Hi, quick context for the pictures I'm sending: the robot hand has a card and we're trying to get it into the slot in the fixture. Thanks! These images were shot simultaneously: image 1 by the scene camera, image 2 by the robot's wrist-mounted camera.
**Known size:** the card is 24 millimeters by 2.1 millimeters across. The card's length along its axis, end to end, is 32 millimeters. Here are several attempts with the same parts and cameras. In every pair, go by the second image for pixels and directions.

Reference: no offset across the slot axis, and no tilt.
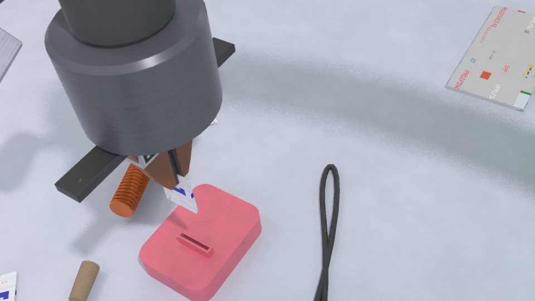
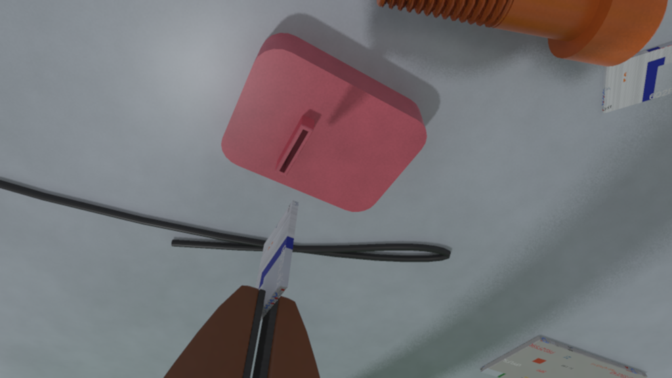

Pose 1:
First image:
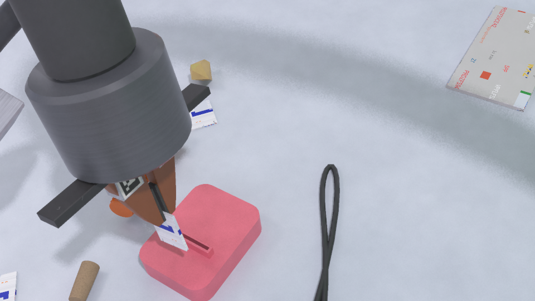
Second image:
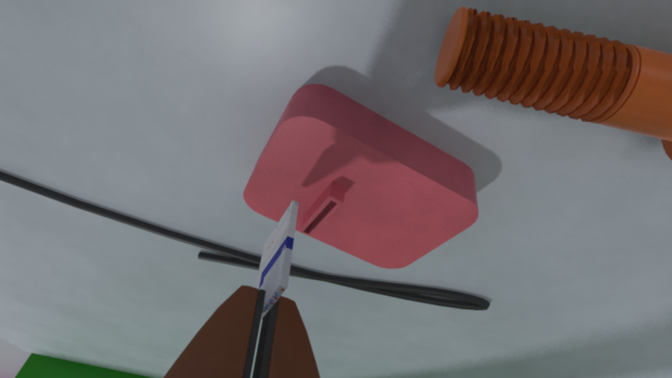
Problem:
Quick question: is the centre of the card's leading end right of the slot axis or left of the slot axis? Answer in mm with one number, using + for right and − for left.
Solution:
-12.5
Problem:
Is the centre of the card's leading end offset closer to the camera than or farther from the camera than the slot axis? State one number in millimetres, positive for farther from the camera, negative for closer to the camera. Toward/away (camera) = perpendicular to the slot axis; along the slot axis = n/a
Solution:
-6.9
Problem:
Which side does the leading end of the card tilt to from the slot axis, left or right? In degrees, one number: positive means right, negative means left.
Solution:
-7
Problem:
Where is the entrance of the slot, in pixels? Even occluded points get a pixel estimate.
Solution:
[319, 218]
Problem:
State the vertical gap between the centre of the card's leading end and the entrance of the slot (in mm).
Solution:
11.5 mm

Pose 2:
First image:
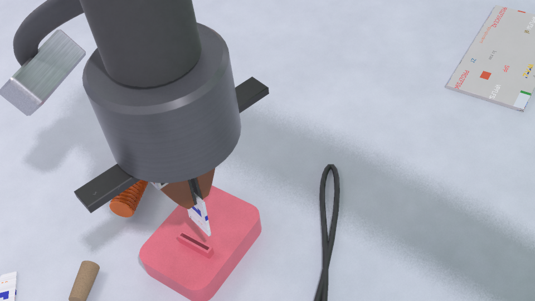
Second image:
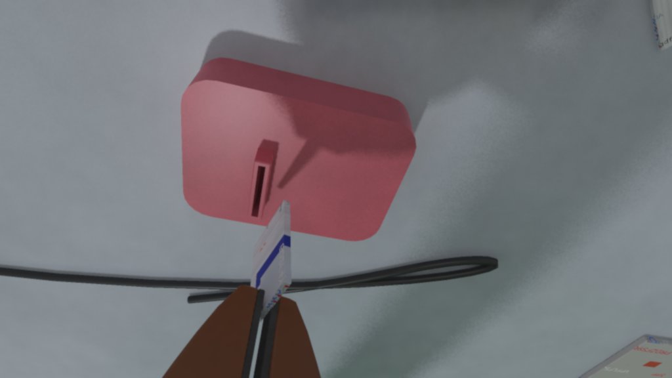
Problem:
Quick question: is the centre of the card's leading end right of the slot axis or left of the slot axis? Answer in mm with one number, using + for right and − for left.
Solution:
6.8
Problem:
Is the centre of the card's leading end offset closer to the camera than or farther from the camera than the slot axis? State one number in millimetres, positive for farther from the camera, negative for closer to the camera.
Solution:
2.0
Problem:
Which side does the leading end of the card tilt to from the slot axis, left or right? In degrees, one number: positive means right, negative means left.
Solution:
-6
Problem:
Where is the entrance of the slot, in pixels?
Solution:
[258, 192]
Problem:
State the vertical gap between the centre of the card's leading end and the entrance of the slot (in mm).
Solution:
11.9 mm

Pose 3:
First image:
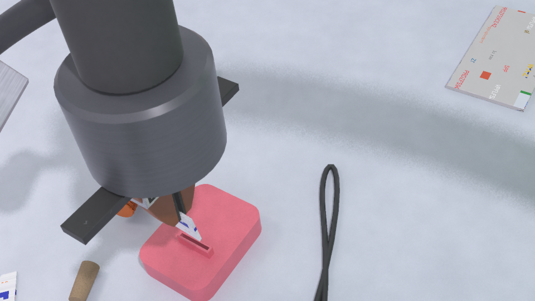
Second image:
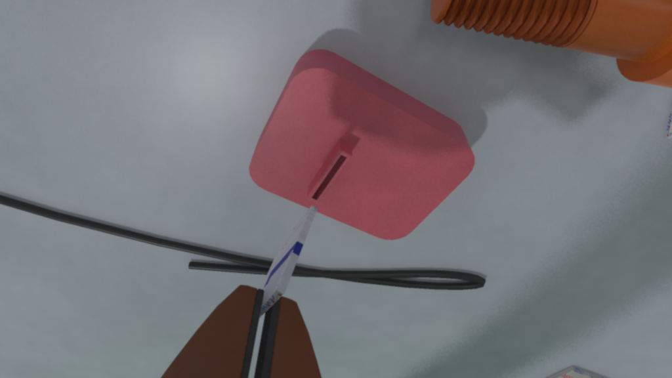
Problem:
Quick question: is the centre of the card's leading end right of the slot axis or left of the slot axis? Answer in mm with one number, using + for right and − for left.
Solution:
-8.5
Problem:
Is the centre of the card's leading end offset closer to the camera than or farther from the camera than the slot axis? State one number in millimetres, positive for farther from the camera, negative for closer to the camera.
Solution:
1.7
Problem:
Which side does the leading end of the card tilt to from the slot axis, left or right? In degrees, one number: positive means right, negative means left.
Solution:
11
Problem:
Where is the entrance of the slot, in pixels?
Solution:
[328, 178]
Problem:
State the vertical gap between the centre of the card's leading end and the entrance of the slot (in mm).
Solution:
25.5 mm

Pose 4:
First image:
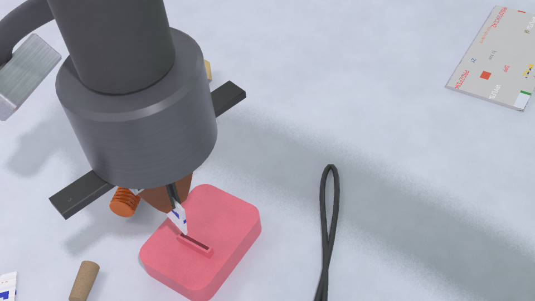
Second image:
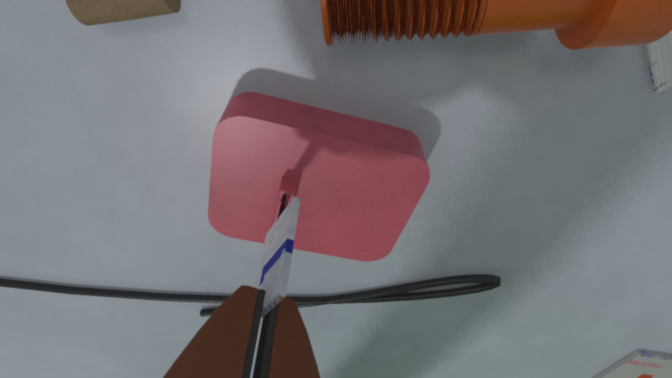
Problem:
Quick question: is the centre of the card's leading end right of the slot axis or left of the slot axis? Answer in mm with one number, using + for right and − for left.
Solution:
0.5
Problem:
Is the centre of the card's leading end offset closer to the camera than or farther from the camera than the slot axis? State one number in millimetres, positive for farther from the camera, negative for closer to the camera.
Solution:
-13.5
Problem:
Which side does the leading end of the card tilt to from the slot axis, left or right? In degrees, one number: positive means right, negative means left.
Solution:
1
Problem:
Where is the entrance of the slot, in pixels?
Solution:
[280, 218]
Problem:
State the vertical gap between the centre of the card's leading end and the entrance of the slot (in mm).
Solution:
12.8 mm
